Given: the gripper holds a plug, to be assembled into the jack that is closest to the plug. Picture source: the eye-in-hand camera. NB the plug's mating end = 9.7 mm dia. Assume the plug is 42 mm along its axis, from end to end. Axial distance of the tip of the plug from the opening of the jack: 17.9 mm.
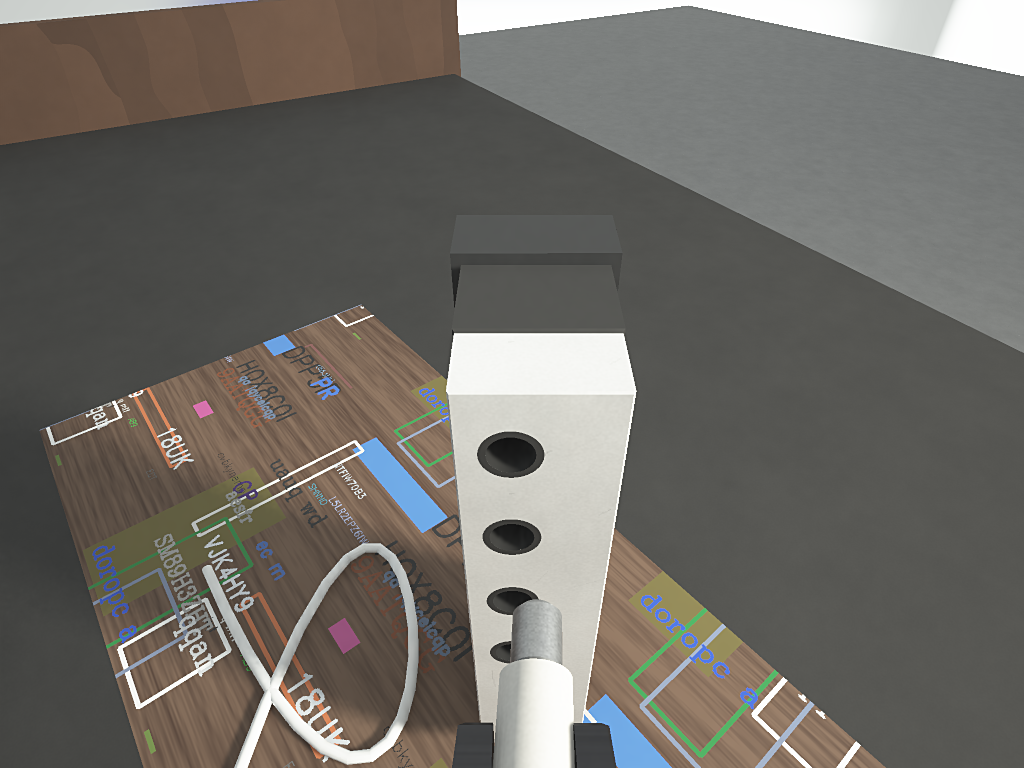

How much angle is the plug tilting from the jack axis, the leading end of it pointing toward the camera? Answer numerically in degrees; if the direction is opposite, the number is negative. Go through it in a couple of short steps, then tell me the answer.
Leading end at [537, 609]
20 mm back along its center line: [535, 712]
If it were straight, that would be at [540, 716]
The difference has a component of 3.6 px toward the camera
At about 2.41 px/mm, that's 3.6 / 2.41 = 1.5 mm
Its back end leans asin(1.5 / 20) = 4° that way, so its leading end points away from the camera
Answer: -4

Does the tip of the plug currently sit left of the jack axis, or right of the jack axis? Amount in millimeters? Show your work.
Leading end at [537, 609], jack at [511, 537]
Gap along the axis ≈ 17.9 mm
Pushed straight in, it lands at [535, 534]
Its miss has a component of 23.8 px right
Scale that way ≈ 4.52 px/mm
Offset = 23.8 / 4.52 = 5.3 mm
Answer: Right, 5.3 mm

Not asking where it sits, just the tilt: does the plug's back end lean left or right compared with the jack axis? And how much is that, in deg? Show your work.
Leading end at [537, 609]
20 mm back along its center line: [535, 712]
If it were straight, that would be at [540, 716]
The difference has a component of 5.1 px left
At about 5.79 px/mm, that's 5.1 / 5.79 = 0.9 mm
Its back end leans asin(0.9 / 20) = 3° that way, so its leading end points right
Answer: Left, 3°

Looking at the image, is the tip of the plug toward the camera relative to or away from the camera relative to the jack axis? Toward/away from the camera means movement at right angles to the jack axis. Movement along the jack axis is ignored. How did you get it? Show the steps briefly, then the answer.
Leading end at [537, 609], jack at [511, 537]
Gap along the axis ≈ 17.9 mm
Pushed straight in, it lands at [535, 534]
Its miss has a component of 2.9 px toward the camera
Scale that way ≈ 2.72 px/mm
Offset = 2.9 / 2.72 = 1.1 mm
Answer: Toward

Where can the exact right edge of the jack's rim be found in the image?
[534, 537]

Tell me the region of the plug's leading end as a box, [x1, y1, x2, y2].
[520, 599, 554, 619]

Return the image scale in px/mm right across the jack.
4.5

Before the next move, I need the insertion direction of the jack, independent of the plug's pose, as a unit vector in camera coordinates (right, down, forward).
[0.01, -0.64, 0.77]

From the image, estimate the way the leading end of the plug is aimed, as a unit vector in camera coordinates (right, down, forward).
[0.05, -0.58, 0.81]

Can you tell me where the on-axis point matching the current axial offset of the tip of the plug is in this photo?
[511, 612]
